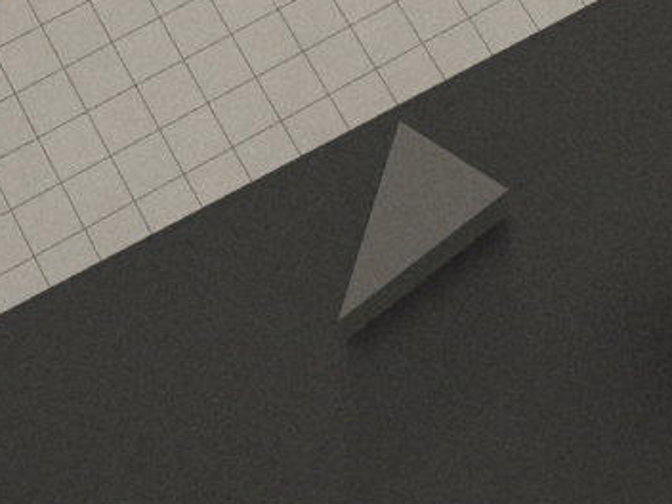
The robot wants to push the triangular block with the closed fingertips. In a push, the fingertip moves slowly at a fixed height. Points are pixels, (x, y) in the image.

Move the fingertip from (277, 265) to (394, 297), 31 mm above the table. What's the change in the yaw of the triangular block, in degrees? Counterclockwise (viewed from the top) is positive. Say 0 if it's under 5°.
39
